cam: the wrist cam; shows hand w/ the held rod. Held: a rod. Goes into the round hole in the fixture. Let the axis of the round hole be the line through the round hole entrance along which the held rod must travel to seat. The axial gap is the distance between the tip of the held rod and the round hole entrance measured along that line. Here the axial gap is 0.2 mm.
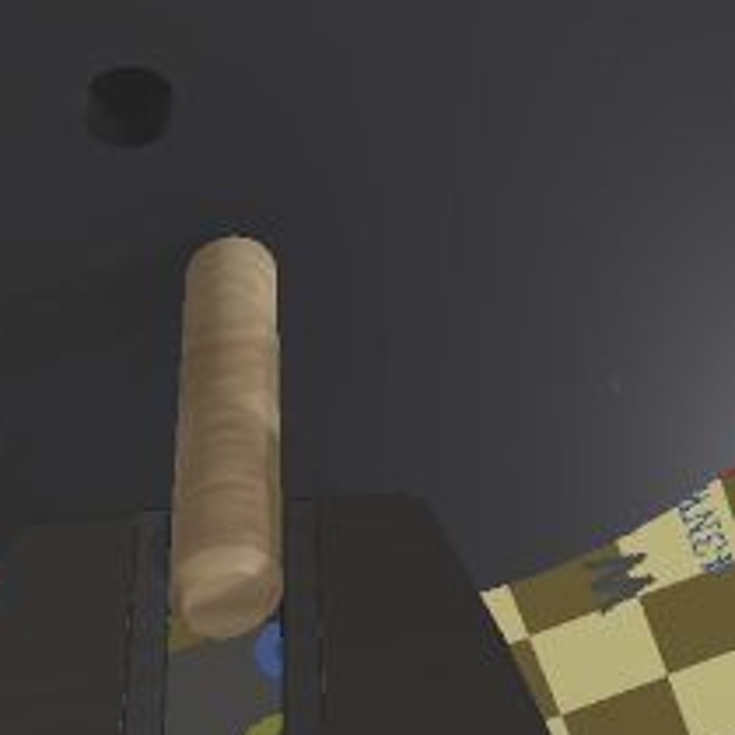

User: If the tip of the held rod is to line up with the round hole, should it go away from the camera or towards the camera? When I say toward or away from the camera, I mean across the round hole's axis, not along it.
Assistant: towards
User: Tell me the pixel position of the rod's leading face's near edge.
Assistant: (233, 238)
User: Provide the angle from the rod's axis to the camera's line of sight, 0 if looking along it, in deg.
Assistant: 40.0 degrees
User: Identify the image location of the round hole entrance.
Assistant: (128, 107)
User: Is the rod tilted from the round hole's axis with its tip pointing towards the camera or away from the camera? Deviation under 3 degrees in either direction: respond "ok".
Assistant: ok
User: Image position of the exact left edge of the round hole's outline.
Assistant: (80, 107)
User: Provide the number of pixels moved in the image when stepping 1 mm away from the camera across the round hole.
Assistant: 10.5
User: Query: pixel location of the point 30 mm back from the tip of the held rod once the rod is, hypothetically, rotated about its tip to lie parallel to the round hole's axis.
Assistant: (226, 592)
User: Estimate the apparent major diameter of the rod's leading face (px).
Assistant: 67 px
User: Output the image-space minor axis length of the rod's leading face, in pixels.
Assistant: 55 px
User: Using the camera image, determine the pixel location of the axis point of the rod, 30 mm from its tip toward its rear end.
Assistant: (225, 585)
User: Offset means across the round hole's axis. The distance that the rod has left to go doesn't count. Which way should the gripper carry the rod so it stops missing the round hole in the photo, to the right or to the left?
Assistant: It should carry it to the left.
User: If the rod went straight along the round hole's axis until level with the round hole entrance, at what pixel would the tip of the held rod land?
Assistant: (231, 265)
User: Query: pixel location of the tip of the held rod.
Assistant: (231, 266)
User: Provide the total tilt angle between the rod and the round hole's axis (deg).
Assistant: 1.1 degrees
